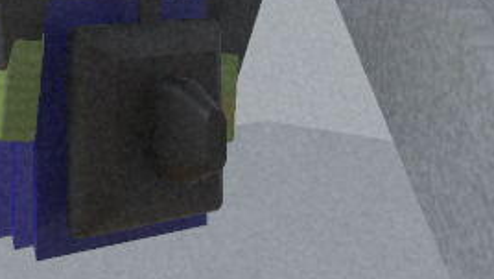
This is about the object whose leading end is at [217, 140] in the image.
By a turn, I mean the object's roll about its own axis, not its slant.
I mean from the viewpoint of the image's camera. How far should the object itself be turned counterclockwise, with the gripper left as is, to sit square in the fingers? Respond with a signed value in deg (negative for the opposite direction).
-7
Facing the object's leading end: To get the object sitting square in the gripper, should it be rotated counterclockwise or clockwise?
Clockwise
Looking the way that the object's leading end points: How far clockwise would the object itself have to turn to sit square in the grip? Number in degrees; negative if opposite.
-7
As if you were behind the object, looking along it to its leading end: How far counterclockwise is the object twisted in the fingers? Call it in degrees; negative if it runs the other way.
-7
